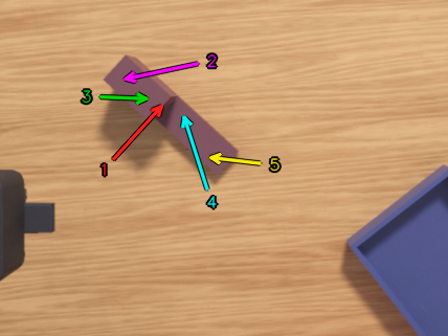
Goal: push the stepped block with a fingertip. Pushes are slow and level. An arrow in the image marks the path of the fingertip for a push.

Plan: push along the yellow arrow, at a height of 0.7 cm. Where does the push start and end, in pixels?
From (259, 163) to (211, 157)

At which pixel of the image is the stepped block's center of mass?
(155, 99)

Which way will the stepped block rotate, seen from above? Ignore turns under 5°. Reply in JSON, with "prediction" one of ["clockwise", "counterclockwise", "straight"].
{"prediction": "clockwise"}
